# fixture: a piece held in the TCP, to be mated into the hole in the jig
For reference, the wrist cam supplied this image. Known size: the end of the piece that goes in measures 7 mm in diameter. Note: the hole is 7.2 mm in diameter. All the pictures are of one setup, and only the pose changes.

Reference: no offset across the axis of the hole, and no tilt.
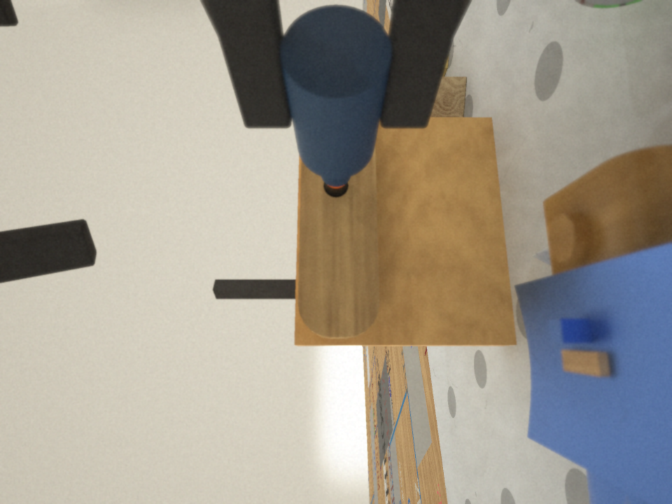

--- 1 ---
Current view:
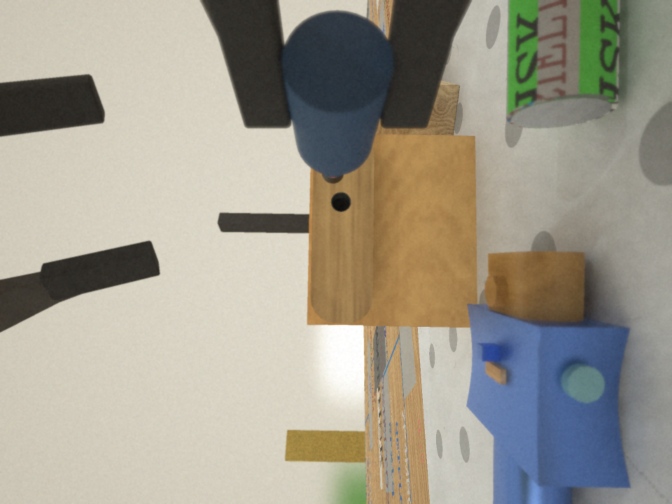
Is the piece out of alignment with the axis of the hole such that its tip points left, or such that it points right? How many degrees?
1.5° left
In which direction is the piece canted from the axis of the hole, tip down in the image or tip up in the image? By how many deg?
3.7° down
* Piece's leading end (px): [332, 173]

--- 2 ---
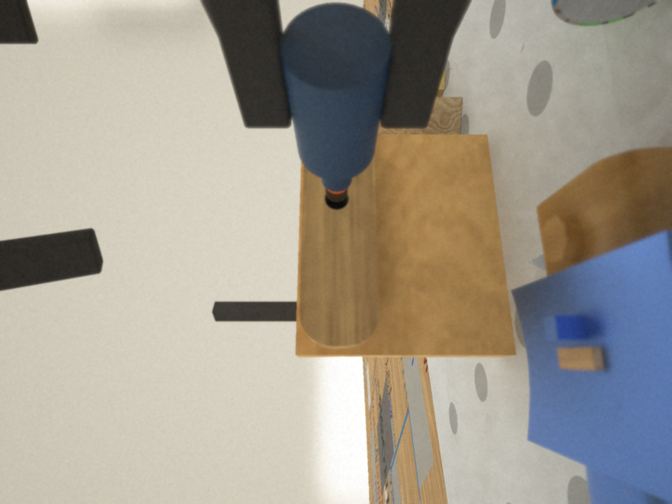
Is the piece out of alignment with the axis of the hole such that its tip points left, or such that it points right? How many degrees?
0.3° right
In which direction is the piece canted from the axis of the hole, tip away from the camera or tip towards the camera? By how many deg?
0.2° towards
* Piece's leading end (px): [336, 192]

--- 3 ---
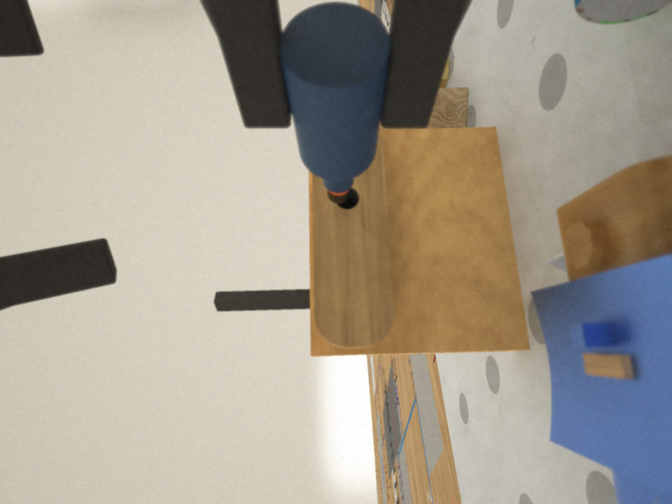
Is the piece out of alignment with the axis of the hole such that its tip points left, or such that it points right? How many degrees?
0.9° right
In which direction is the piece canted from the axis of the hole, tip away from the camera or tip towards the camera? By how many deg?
3.1° towards
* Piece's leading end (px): [338, 194]

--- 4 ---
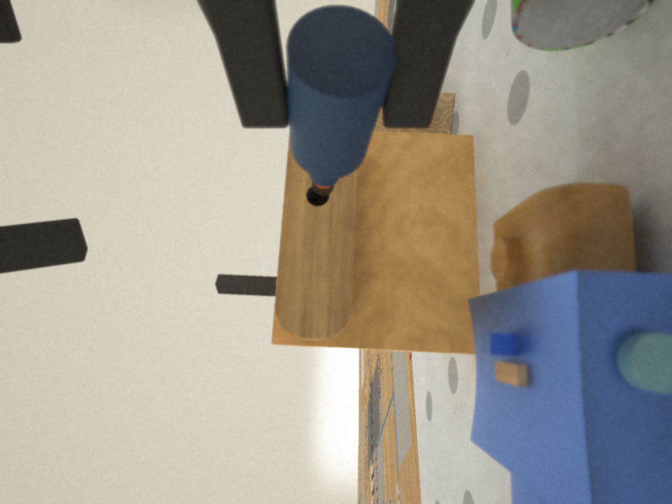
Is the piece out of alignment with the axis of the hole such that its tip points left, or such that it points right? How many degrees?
5.1° left
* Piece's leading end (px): [322, 185]

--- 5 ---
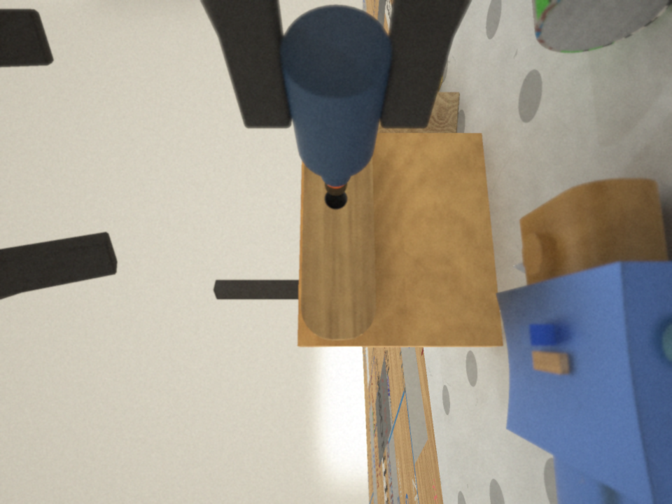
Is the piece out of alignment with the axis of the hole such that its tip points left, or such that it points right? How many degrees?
0.0°
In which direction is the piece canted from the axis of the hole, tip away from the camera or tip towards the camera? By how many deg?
0.0°
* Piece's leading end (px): [336, 185]

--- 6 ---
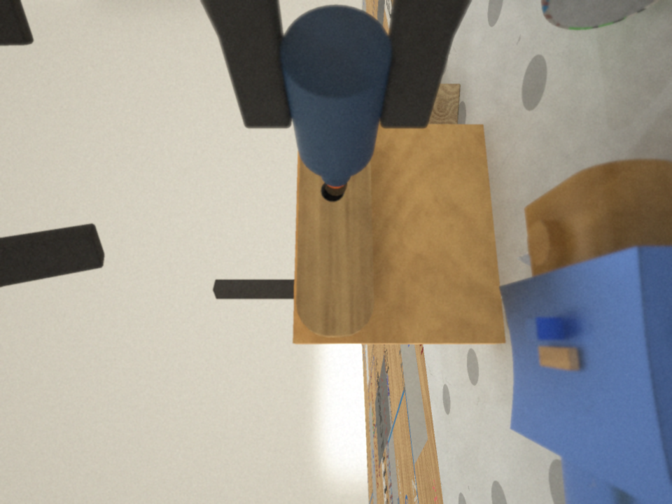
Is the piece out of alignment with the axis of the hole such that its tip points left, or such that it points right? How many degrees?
0.0°
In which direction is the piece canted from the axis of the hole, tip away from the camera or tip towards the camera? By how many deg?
0.0°
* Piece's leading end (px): [336, 185]
